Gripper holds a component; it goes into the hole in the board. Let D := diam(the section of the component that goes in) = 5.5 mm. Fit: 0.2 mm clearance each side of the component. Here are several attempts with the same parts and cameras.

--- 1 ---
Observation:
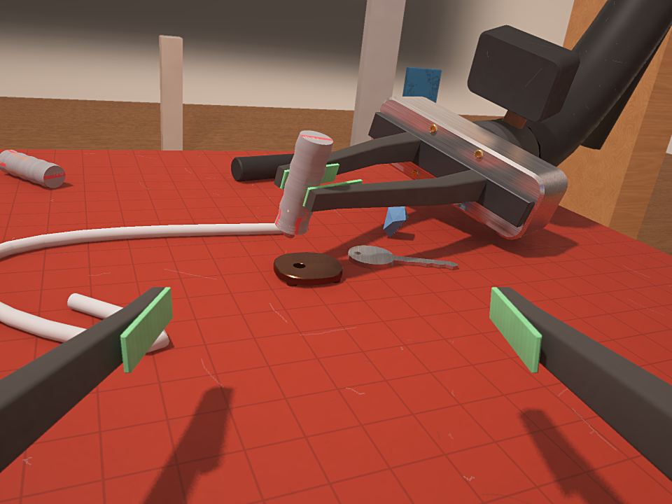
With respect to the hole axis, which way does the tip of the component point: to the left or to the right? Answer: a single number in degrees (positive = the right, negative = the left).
-10

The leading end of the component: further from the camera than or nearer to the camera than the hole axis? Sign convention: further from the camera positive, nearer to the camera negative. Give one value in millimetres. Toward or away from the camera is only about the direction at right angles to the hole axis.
6.6
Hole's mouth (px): [299, 265]
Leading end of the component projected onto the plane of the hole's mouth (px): [286, 258]

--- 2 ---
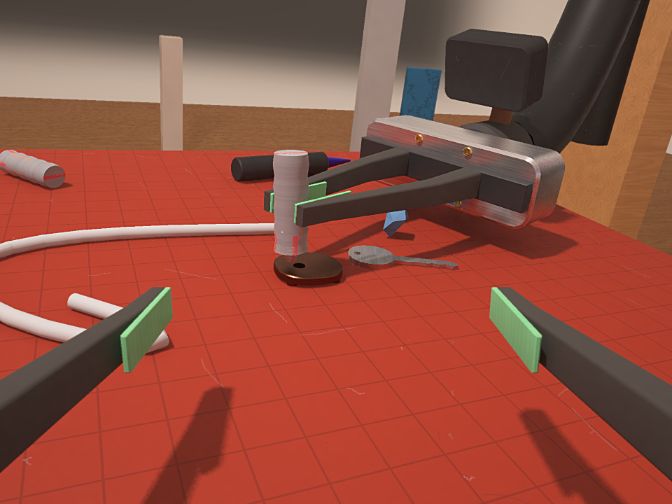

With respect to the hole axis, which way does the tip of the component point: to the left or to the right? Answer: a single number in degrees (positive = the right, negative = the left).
4

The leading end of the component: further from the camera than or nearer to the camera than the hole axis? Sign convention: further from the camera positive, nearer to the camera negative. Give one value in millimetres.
-0.4
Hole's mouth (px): [299, 265]
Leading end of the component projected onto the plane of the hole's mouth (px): [290, 265]

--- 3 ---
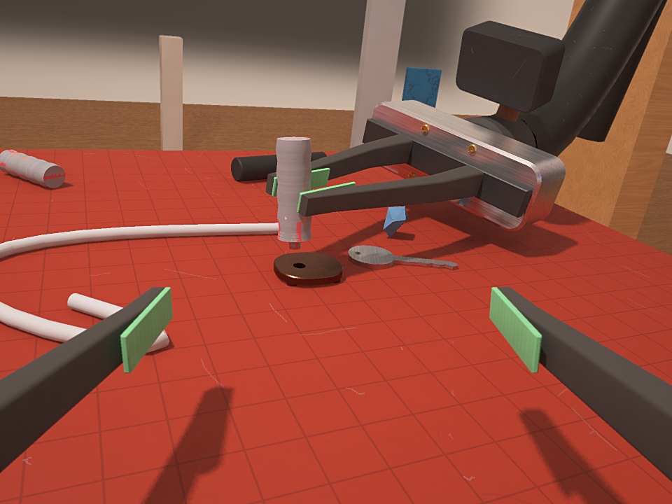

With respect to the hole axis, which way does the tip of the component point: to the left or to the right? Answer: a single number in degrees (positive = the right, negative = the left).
5
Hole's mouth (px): [299, 265]
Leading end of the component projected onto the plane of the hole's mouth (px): [293, 265]

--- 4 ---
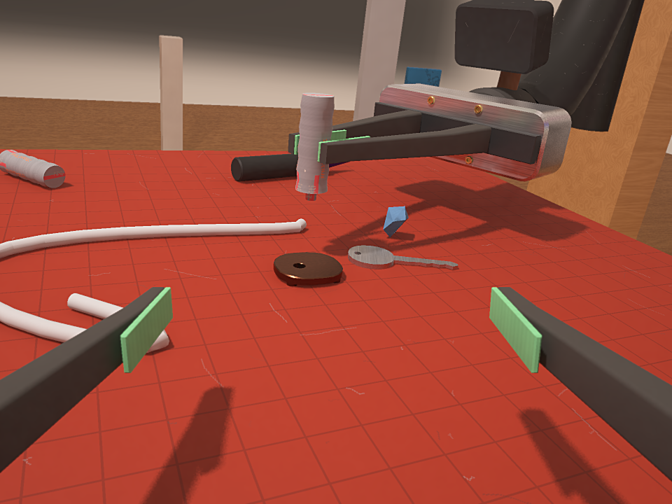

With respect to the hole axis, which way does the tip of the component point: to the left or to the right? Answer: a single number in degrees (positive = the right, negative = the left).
1

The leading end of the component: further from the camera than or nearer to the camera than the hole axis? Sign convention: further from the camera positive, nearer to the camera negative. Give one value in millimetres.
24.5
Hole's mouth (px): [299, 265]
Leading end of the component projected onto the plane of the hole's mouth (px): [306, 246]

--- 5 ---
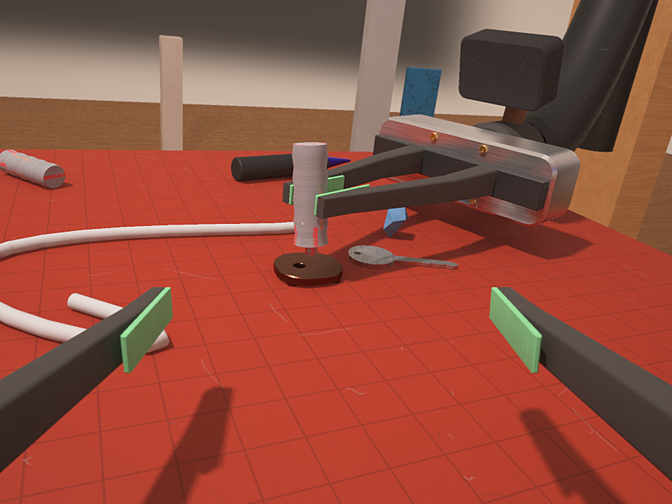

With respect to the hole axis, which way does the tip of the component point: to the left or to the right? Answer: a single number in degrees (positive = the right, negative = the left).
6

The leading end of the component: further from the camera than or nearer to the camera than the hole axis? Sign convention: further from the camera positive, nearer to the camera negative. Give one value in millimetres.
-1.8
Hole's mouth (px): [299, 265]
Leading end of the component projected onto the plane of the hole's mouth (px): [309, 268]

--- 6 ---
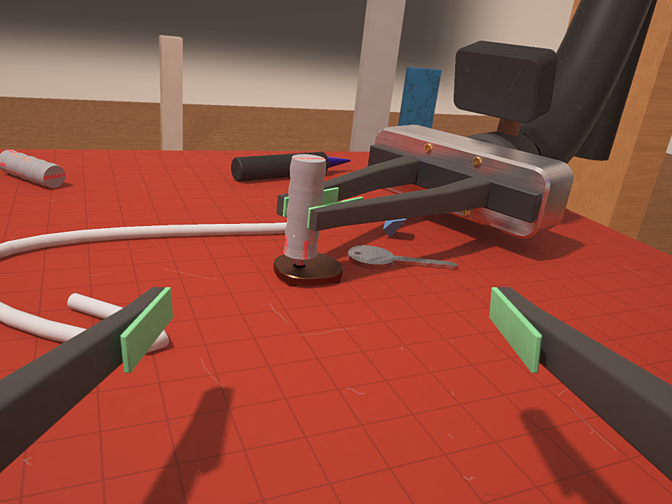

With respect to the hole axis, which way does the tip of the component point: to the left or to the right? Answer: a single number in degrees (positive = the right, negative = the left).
0

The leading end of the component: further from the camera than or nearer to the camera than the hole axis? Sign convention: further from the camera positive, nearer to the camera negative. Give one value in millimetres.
0.0
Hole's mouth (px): [299, 265]
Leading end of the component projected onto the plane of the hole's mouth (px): [299, 265]

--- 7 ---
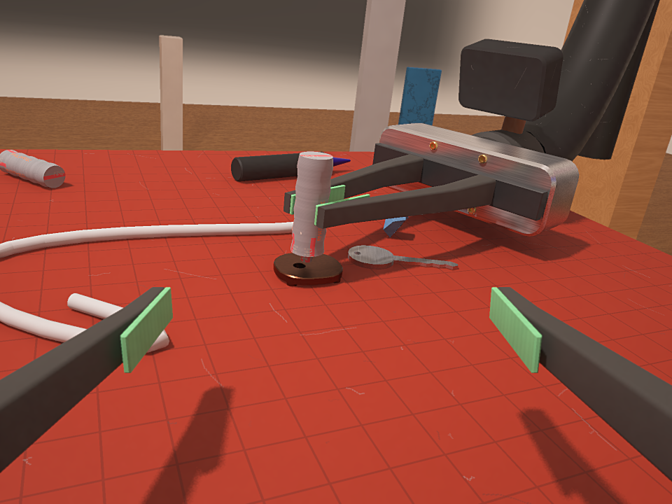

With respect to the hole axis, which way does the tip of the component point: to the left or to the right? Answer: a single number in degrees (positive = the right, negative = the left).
0

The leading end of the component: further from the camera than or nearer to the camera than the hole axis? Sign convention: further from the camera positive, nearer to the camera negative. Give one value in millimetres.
0.6
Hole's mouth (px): [299, 265]
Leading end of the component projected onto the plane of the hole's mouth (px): [305, 265]

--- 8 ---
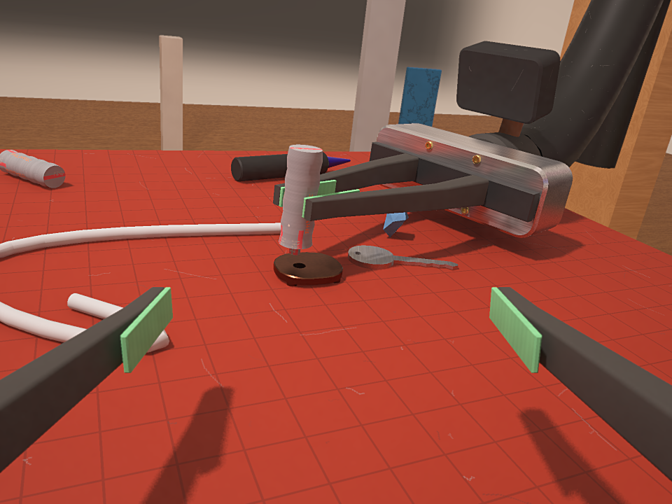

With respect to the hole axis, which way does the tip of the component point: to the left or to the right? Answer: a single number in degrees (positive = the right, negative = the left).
-1

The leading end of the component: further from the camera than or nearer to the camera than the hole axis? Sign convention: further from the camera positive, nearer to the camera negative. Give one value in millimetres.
3.6
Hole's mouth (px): [299, 265]
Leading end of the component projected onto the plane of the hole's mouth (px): [293, 261]
